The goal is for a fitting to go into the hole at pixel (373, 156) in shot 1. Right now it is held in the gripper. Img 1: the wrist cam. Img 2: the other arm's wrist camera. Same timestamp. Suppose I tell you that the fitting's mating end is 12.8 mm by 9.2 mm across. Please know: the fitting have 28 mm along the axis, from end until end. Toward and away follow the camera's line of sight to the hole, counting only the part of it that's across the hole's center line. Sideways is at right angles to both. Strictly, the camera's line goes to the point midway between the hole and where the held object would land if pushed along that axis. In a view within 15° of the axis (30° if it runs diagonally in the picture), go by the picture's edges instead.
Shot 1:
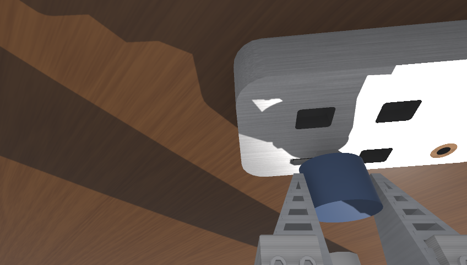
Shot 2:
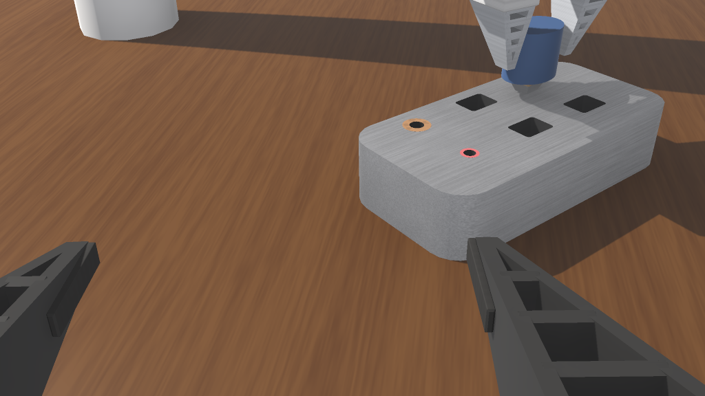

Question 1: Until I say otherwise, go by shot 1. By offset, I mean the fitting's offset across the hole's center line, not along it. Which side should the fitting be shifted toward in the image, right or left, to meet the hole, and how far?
Right, 18.6 mm
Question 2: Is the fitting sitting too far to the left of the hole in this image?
Yes
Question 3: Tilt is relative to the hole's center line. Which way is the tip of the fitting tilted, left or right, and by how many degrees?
Right, 2 degrees
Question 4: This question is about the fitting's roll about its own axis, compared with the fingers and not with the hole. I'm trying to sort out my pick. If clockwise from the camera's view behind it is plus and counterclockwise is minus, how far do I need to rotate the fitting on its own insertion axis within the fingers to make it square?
12°
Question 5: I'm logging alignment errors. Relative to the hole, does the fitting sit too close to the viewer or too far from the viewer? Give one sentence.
It sits too close to the viewer.
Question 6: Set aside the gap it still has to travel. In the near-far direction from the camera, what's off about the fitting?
It's too near the camera.
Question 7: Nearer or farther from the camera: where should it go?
farther
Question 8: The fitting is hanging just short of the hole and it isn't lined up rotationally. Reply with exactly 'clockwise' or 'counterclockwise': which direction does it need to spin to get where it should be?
clockwise
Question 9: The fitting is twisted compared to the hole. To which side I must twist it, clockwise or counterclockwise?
Clockwise
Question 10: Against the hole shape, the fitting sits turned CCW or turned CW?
CCW
